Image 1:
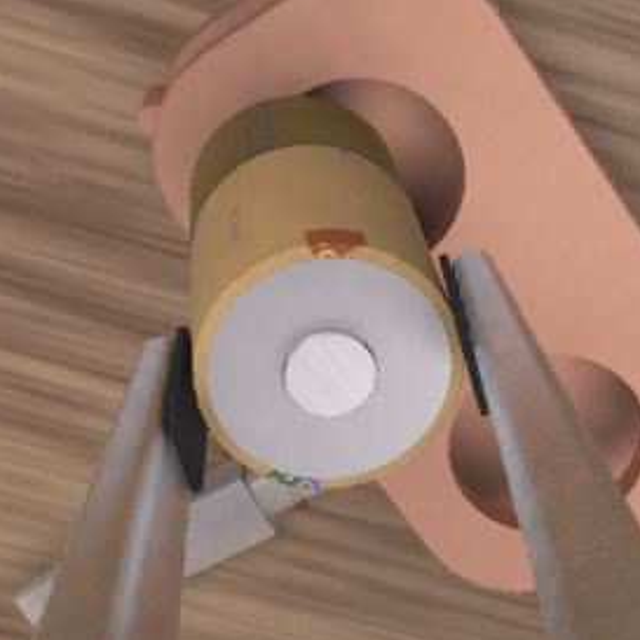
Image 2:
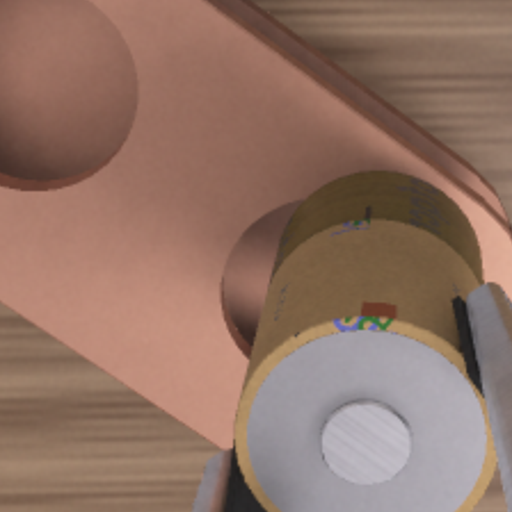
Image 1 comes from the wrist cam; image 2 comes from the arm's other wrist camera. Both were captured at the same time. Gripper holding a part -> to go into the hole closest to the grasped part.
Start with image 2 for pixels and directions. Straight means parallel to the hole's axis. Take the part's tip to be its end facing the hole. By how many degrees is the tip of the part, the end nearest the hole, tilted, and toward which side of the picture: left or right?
3° to the right
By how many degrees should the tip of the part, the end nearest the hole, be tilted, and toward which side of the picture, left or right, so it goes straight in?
3° to the left
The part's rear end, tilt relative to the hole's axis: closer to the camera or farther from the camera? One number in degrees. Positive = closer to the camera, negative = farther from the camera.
-1
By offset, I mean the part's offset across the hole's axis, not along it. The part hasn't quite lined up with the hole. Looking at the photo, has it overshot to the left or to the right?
It has overshot to the right.
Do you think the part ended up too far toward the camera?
Yes
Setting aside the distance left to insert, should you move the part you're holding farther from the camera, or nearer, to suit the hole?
Farther
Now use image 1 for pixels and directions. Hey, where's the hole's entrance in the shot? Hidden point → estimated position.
(358, 180)
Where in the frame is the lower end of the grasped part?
(294, 195)
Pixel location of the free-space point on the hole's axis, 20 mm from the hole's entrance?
(365, 226)
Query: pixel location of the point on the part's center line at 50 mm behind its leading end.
(321, 332)
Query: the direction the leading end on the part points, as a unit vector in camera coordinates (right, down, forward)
[-0.09, -0.32, 0.94]
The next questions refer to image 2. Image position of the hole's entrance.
(324, 295)
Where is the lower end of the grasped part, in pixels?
(379, 267)
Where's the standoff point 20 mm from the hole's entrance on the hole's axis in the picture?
(324, 343)
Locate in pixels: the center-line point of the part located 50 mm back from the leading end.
(369, 402)
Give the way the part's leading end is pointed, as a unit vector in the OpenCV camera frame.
[0.03, -0.32, 0.95]
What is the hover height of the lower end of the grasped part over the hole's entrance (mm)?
1.0 mm
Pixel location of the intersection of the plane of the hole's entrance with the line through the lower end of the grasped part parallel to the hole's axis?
(379, 265)
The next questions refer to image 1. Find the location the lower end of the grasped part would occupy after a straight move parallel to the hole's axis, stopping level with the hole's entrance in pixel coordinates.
(294, 193)
